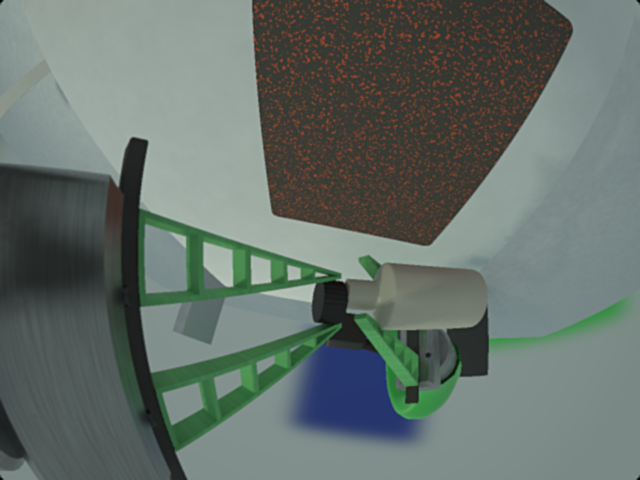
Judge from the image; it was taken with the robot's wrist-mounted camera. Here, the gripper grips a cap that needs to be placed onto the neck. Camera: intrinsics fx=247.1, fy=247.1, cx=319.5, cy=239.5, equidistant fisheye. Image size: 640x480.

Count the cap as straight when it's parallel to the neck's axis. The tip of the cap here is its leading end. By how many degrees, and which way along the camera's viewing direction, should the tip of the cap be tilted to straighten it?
10° toward the camera
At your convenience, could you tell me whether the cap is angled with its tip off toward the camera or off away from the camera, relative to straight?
Away
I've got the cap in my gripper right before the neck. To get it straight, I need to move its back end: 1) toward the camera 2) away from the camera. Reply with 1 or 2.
2
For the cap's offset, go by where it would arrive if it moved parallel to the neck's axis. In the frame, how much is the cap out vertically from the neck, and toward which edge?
5.3 mm, toward the bottom edge
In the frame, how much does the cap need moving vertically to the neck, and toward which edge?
5.3 mm, toward the top edge
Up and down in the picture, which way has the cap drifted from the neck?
Down
